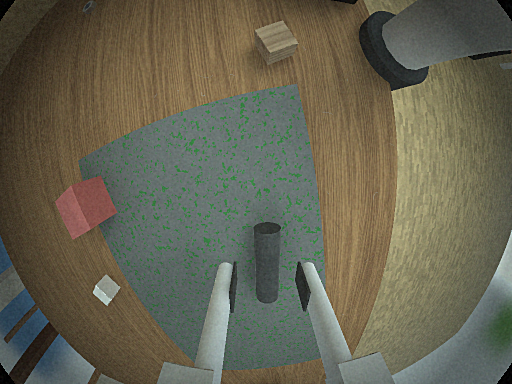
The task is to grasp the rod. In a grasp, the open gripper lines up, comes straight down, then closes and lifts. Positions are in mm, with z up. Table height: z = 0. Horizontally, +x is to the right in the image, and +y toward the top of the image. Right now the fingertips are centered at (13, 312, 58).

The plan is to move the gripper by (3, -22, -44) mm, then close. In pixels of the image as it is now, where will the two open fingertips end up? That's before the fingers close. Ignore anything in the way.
(244, 259) and (288, 259)

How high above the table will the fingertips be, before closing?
13 mm

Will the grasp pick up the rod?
Yes.
